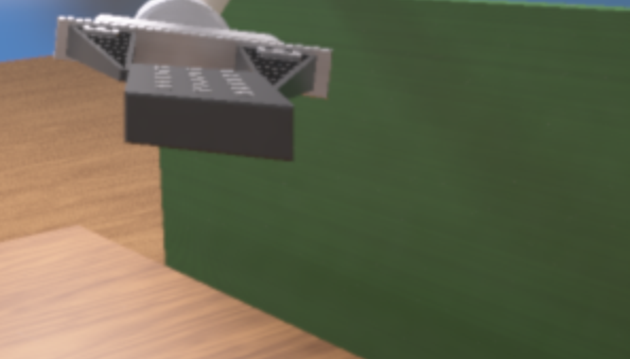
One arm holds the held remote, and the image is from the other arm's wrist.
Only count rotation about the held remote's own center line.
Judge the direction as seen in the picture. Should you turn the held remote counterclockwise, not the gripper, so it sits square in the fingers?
No

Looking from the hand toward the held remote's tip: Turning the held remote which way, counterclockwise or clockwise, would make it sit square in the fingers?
Counterclockwise

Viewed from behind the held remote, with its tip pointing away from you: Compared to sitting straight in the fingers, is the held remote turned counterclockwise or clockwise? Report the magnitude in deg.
Clockwise, 4°
